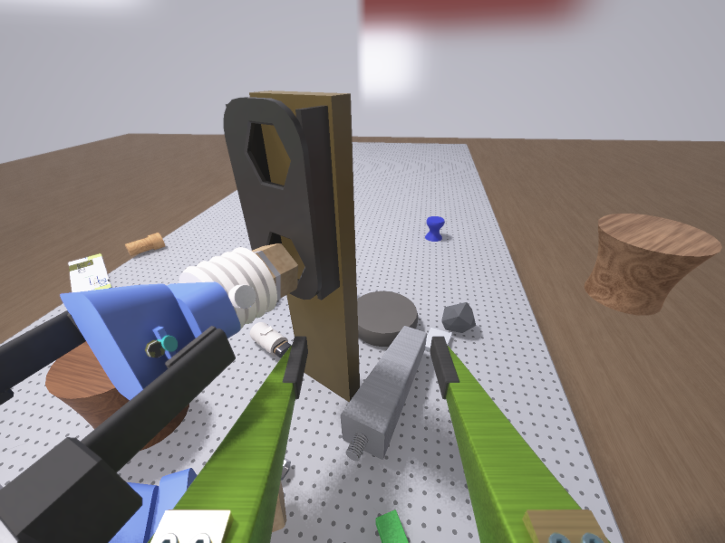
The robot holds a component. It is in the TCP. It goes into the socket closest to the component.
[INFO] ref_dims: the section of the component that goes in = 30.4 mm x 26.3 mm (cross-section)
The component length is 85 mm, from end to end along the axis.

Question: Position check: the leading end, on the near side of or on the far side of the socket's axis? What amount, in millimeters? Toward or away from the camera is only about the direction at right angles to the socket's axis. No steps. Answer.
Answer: 0.8 mm to the near side
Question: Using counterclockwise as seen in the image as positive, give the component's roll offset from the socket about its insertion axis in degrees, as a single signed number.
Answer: 22
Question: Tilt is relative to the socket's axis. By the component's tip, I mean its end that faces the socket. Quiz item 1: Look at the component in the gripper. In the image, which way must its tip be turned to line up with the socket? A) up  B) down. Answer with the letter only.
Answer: A
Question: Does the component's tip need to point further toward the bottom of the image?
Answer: No
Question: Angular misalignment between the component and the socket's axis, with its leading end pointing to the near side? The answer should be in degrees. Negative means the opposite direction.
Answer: -3
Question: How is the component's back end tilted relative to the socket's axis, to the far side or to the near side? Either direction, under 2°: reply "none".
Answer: near side
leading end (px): (281, 266)
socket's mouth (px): (284, 258)
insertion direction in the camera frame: [0.60, -0.46, 0.66]
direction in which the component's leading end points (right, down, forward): [0.59, -0.40, 0.70]
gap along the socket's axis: 4.6 mm
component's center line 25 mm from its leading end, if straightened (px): (243, 288)
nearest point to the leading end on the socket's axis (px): (277, 261)
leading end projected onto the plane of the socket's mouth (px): (287, 262)
